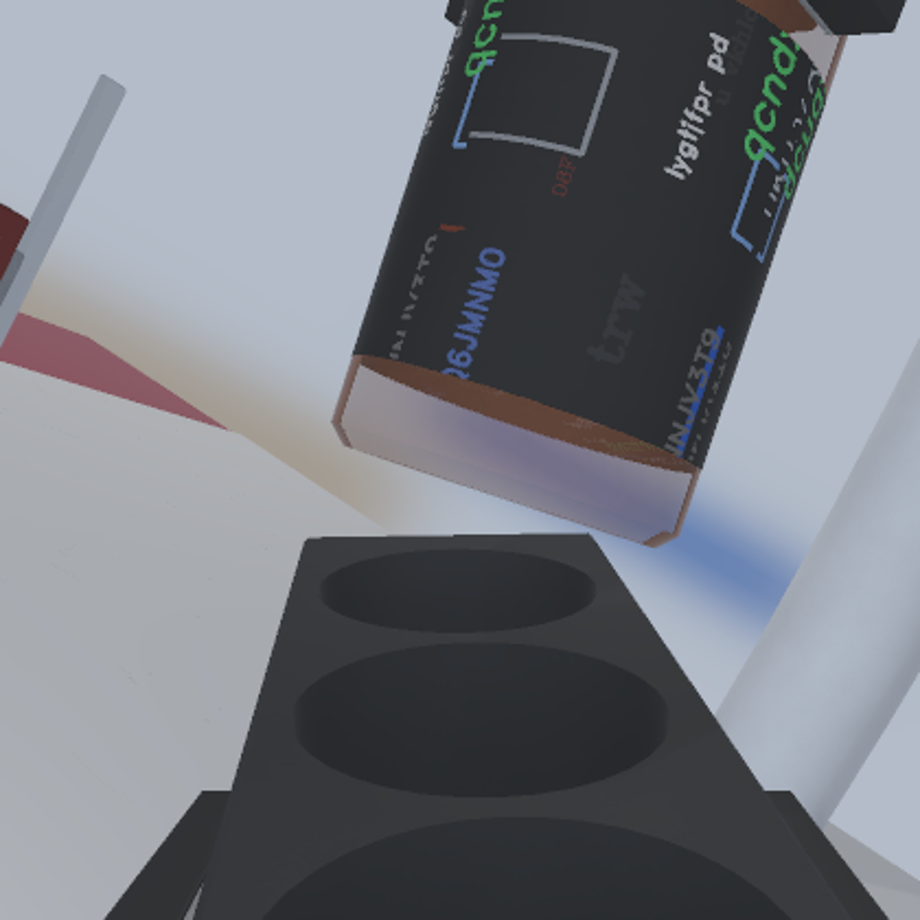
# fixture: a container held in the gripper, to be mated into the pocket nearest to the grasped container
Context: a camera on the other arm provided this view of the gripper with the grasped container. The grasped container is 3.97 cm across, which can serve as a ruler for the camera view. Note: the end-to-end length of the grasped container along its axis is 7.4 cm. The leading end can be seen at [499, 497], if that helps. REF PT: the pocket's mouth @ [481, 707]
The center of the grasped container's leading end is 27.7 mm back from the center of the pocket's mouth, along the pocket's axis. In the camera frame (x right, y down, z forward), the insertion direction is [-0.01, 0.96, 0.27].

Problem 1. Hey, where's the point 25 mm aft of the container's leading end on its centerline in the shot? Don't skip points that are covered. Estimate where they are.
[571, 278]

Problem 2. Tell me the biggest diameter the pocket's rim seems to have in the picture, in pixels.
379

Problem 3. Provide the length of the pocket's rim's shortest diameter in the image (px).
154

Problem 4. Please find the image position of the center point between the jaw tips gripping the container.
[641, 23]

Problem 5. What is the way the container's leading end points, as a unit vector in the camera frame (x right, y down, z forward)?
[-0.31, 0.95, 0.04]

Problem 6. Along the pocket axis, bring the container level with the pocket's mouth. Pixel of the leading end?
[497, 729]

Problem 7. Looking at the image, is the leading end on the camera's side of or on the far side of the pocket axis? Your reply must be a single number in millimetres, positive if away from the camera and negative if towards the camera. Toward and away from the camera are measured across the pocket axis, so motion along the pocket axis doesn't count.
-6.4

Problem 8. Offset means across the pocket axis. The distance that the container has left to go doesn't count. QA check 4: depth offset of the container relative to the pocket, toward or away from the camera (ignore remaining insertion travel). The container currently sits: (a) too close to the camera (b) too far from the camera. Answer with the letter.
a

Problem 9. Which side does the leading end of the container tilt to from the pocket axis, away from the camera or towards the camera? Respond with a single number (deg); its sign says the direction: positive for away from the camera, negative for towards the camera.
-12.8

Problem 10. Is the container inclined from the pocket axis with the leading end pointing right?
No

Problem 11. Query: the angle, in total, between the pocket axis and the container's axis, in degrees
21.9
